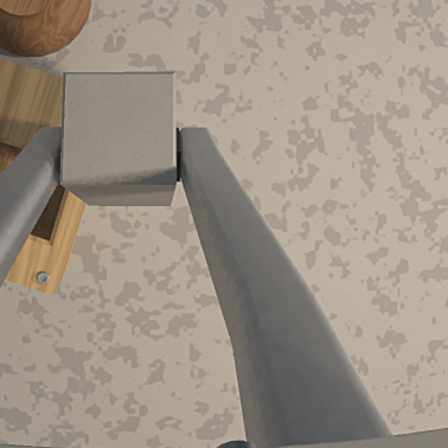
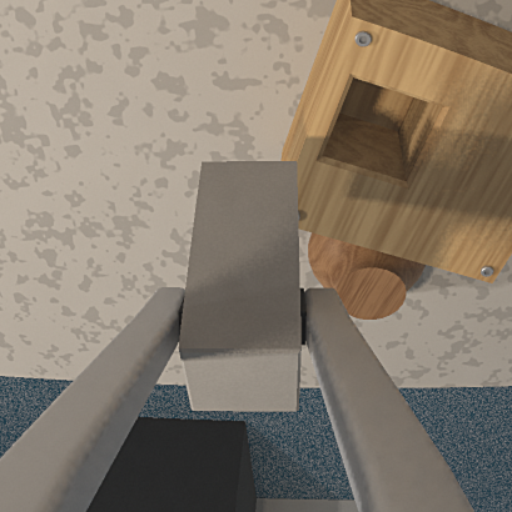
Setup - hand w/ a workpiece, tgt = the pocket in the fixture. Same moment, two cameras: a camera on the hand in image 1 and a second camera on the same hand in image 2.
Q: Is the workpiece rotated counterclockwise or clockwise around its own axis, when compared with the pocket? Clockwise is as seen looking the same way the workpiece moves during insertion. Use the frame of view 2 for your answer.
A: Counterclockwise
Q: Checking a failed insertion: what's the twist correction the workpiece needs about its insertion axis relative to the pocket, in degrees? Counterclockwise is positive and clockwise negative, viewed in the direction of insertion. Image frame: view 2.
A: -17°
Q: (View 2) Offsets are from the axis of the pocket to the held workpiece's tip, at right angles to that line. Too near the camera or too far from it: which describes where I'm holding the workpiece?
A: Too far from it.
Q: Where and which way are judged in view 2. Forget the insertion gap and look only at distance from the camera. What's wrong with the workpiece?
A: Too far from the camera.
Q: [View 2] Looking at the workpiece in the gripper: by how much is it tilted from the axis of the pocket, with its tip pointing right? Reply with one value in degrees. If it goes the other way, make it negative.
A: -3
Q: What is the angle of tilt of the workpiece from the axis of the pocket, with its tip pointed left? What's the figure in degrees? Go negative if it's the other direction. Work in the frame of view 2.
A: 3
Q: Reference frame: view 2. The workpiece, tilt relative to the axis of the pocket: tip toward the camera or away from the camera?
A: Toward
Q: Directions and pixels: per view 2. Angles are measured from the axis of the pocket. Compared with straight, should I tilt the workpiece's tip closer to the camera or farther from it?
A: Farther from the camera.
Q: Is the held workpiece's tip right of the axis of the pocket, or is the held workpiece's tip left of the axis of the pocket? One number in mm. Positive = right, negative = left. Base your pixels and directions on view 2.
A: -40.9
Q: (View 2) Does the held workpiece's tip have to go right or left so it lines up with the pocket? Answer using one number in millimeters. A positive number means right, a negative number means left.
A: 40.9
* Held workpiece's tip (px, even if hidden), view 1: [130, 165]
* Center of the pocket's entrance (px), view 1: [22, 191]
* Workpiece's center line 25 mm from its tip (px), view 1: [126, 154]
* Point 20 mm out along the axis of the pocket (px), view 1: [13, 192]
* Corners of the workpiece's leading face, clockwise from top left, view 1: [92, 128], [168, 128], [168, 204], [91, 203]
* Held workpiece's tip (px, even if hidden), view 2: [250, 194]
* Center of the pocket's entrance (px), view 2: [381, 134]
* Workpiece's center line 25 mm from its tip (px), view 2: [247, 254]
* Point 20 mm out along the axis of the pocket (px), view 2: [385, 166]
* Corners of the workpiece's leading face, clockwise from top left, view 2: [204, 161], [294, 161], [293, 225], [211, 225]
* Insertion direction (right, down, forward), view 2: [0.06, -0.64, 0.77]
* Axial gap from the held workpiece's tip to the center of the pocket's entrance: 23.6 mm
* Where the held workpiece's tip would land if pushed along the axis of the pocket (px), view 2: [257, 155]
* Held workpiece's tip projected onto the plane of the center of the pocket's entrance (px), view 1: [129, 166]
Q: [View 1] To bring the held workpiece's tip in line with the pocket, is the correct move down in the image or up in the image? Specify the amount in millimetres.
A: Down, 9.8 mm
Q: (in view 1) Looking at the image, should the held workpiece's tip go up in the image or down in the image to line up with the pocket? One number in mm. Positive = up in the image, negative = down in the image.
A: -9.8
